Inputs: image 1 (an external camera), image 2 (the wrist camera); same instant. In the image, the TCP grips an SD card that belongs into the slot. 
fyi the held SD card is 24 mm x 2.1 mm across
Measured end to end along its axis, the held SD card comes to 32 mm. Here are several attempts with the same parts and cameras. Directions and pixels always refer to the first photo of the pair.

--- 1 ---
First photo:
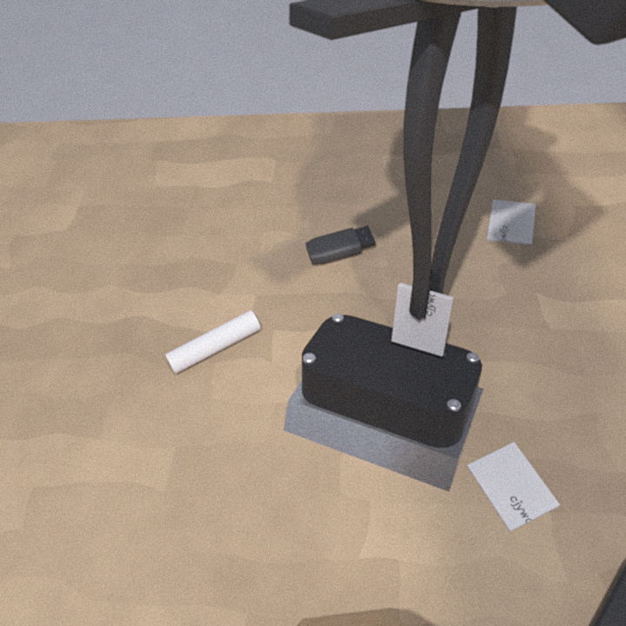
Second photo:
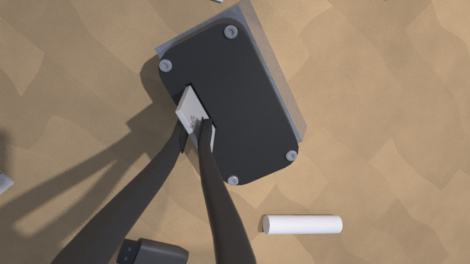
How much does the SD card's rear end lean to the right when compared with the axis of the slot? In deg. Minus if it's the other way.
0
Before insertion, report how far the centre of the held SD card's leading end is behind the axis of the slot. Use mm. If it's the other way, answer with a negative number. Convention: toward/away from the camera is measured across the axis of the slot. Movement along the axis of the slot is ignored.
0.2
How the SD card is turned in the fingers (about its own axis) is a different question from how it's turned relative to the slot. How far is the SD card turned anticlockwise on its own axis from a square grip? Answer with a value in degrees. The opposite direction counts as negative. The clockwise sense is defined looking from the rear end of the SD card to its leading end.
27

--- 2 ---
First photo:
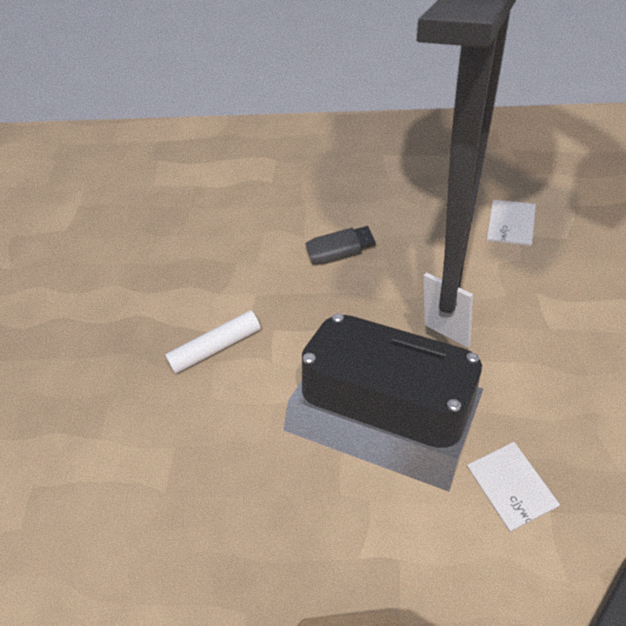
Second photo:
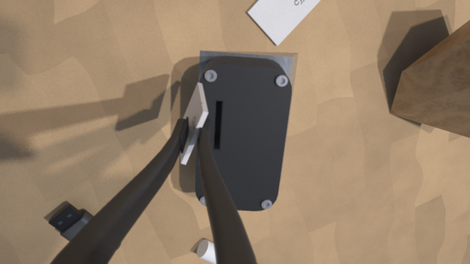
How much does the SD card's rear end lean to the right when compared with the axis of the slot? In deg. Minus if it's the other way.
-7
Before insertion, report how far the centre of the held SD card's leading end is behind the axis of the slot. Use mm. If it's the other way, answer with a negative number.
10.9
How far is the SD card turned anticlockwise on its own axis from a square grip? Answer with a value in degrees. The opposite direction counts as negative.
-24

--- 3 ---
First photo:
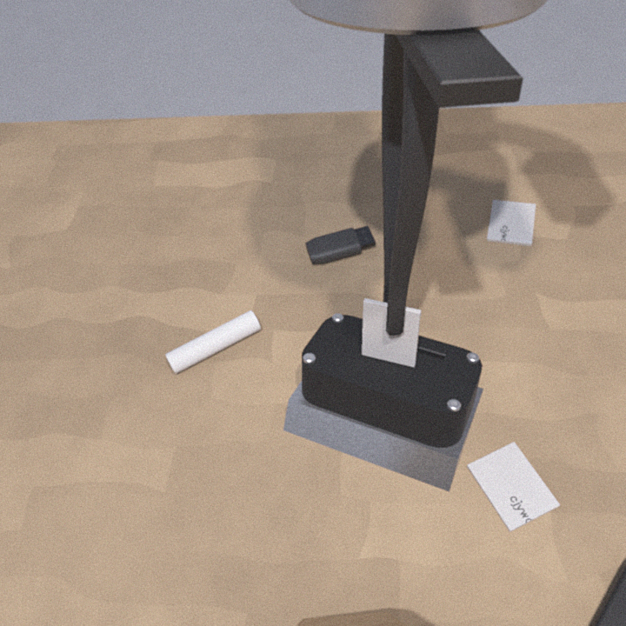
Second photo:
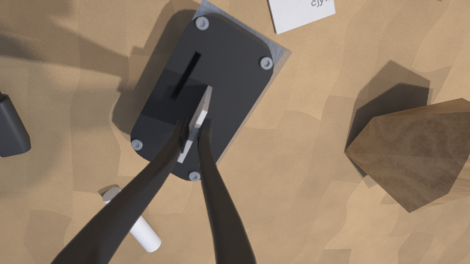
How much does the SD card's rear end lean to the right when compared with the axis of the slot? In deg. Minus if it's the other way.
-2
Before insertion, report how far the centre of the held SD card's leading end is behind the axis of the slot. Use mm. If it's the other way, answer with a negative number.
-10.2
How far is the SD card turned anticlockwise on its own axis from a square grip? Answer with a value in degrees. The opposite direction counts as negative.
-26

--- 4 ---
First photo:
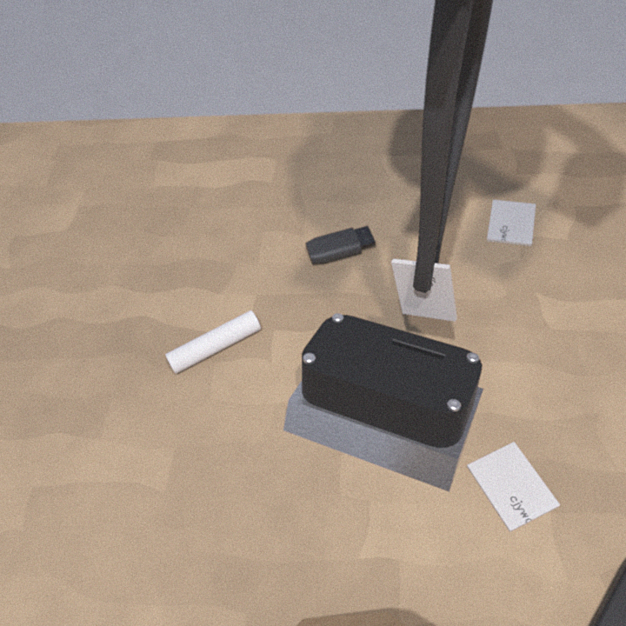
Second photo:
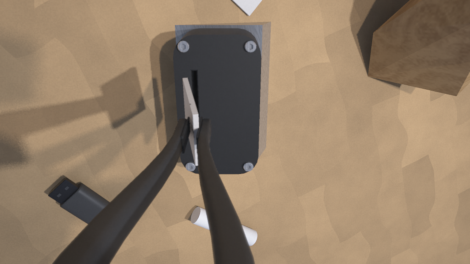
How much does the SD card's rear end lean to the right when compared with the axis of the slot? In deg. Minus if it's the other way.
-13
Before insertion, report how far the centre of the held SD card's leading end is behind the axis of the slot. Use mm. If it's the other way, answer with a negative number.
1.2
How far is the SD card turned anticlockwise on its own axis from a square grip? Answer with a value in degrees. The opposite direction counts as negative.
-1

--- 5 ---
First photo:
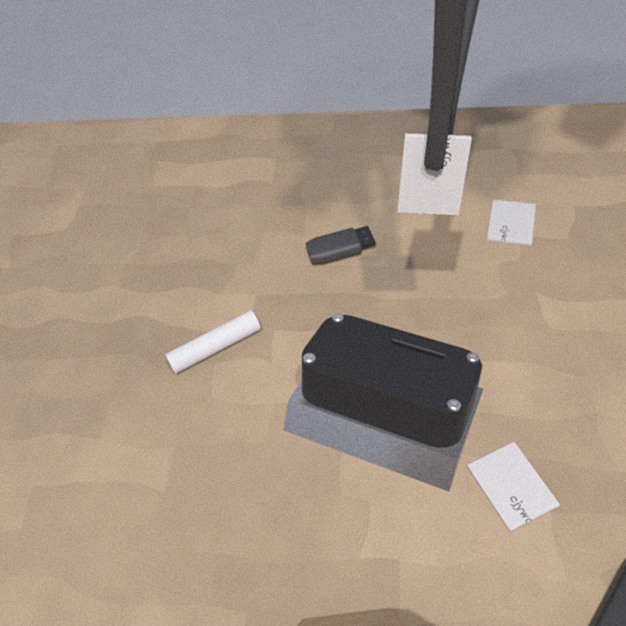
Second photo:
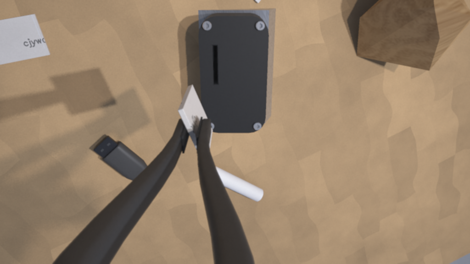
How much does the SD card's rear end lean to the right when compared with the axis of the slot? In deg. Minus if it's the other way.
0
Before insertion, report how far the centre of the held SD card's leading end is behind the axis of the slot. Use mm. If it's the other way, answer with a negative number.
4.2
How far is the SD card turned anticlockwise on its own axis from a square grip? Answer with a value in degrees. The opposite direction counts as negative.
21
